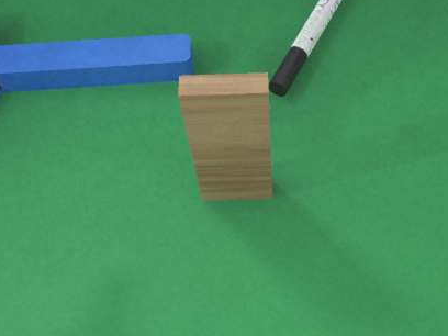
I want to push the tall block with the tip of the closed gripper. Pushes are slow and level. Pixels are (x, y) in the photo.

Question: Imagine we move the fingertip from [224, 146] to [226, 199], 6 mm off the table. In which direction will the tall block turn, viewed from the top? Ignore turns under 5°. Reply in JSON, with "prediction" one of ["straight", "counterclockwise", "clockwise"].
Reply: {"prediction": "counterclockwise"}

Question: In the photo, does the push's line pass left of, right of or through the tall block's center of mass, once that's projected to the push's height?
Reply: Left of it

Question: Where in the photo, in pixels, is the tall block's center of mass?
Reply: [231, 143]

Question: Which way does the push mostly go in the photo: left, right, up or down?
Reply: down
